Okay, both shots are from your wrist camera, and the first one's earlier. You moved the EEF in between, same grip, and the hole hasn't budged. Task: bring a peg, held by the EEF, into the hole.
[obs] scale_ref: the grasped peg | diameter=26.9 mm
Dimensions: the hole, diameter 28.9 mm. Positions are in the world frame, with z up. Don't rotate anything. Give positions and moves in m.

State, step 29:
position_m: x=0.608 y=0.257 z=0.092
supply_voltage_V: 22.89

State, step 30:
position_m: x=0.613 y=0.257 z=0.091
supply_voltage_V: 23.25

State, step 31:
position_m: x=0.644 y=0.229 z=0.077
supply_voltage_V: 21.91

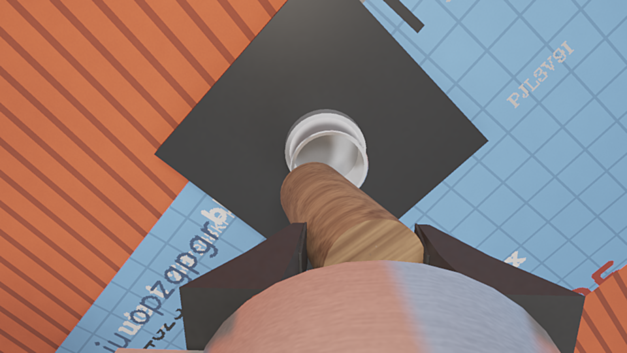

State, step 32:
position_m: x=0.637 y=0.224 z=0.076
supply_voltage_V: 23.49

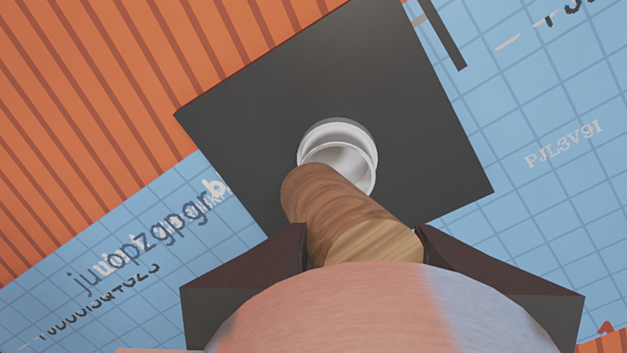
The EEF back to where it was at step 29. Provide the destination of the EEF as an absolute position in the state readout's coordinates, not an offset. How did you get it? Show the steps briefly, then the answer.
Now at x=0.637 y=0.224 z=0.076
Move by x=-0.029 y=0.033 z=0.016
x: 0.637 - 0.029 = 0.608
y: 0.224 + 0.033 = 0.257
z: 0.076 + 0.016 = 0.092
Answer: x=0.608 y=0.257 z=0.092
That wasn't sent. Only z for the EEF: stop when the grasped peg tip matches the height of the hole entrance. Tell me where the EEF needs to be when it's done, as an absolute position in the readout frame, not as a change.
x=0.637 y=0.224 z=0.068
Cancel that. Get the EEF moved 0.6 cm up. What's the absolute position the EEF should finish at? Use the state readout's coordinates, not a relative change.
x=0.637 y=0.224 z=0.082
